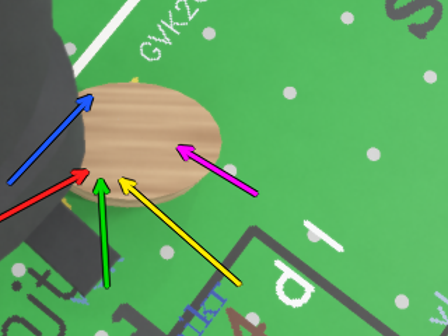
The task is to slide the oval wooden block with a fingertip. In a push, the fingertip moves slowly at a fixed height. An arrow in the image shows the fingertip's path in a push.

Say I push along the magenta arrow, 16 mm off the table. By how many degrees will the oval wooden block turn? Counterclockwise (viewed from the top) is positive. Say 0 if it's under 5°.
9
